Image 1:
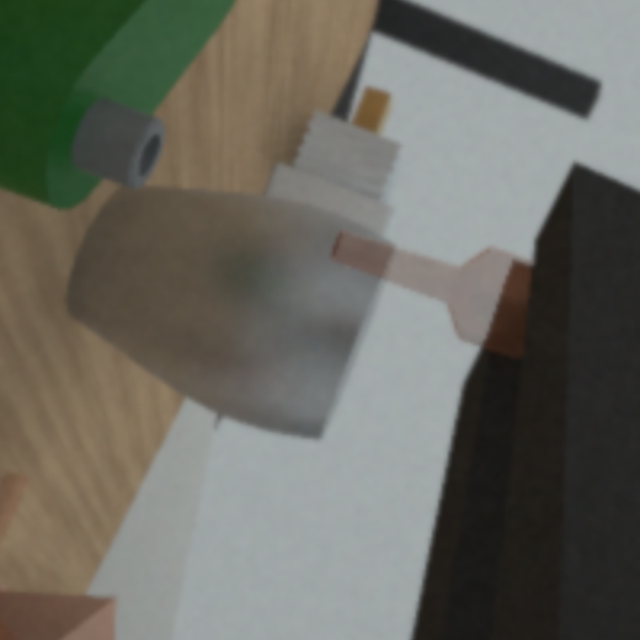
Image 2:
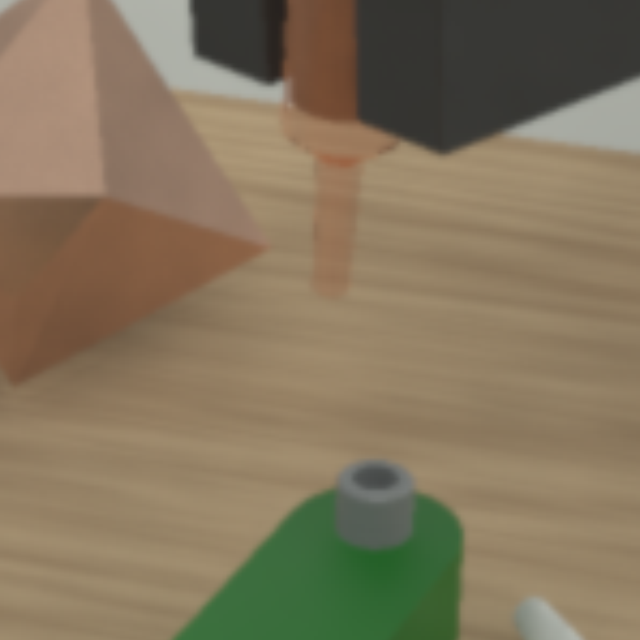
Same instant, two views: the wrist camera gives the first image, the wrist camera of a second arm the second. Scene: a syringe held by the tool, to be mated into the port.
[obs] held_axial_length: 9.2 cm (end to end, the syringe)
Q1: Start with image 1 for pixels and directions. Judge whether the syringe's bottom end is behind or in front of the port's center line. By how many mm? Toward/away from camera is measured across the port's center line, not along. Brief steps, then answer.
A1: Image 1: tip at (336, 245), port at (149, 155)
Image 2: tip at (330, 288), port at (375, 478)
Let g be the gap along the axis, d the offset away from image 1's camera, and s the offset downward in image 1
s ≈ 2.4 mm
In image 1 it looks 24.9 mm out along the axis: 0.96 g + 0.28 d = 24.9
In image 2 it looks -5.7 mm across the axis (right is positive): -0.97 d - 0.25 s = -5.7
Solving: g = 24.4 mm, d = 5.3 mm
Final answer: 5.3 mm behind

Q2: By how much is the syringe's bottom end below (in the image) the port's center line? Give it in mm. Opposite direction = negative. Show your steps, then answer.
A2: Tip at (336, 245), port at (149, 155)
Gap along the axis ≈ 24.4 mm
Pushed straight in, it lands at (154, 177)
Its miss has a component of 19.3 px toward the bottom of the picture
Scale that way ≈ 7.95 px/mm
Offset = 19.3 / 7.95 = 2.4 mm
Final answer: 2.4

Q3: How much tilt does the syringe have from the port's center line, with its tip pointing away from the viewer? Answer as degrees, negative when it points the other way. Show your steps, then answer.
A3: If it were straight, the syringe would be seen about 85° from end-on
It's seen about 82° from end-on
Its tail end leans 85 - 82 = 3° toward the viewer, so its tip points away from the viewer
Final answer: 3

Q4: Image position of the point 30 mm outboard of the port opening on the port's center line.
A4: (381, 242)

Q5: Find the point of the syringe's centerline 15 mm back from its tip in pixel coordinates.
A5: (444, 282)

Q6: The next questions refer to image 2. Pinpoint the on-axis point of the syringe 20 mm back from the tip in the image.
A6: (342, 124)

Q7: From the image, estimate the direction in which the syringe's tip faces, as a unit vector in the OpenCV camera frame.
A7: [-0.09, 0.80, 0.60]

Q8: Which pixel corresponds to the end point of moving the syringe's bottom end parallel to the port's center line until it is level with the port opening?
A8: (327, 472)
